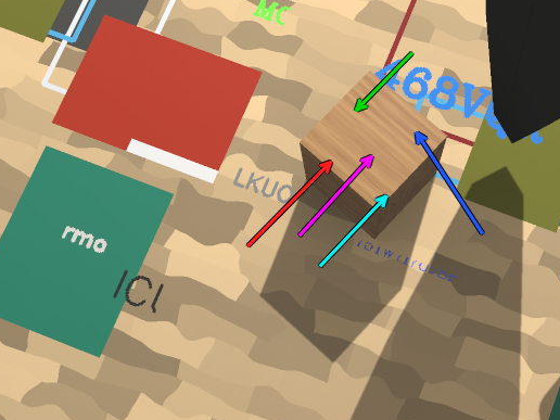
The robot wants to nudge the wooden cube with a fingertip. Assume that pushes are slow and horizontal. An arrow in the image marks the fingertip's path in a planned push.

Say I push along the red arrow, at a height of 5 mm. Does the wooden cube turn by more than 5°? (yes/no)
yes
